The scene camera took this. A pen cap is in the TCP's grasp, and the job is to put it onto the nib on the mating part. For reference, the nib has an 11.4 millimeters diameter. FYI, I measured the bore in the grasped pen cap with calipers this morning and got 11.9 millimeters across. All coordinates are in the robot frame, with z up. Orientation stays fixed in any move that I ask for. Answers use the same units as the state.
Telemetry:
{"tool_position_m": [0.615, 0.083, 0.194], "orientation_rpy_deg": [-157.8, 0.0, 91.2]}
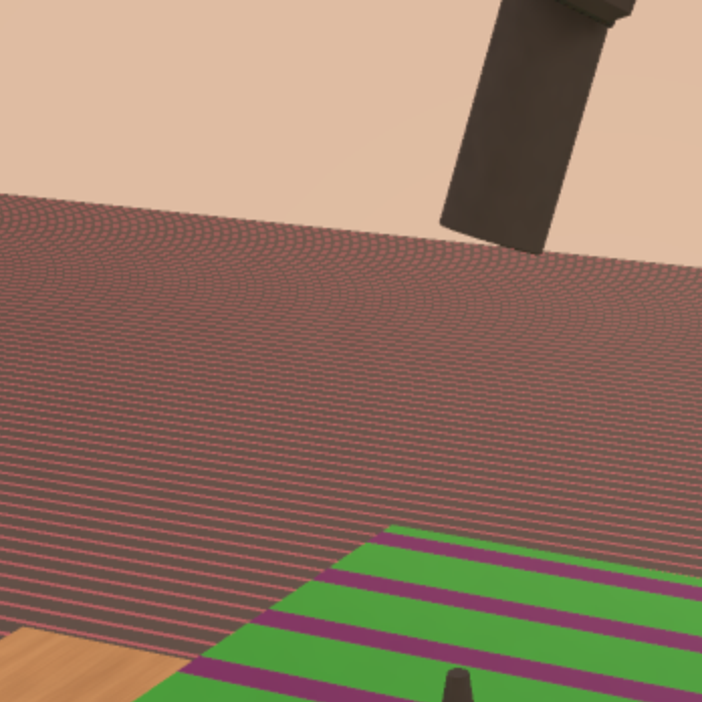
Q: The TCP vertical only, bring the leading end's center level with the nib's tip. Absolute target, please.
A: [0.615, 0.083, 0.128]

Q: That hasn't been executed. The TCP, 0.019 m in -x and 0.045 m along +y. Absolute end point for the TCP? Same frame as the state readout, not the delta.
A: [0.596, 0.128, 0.194]
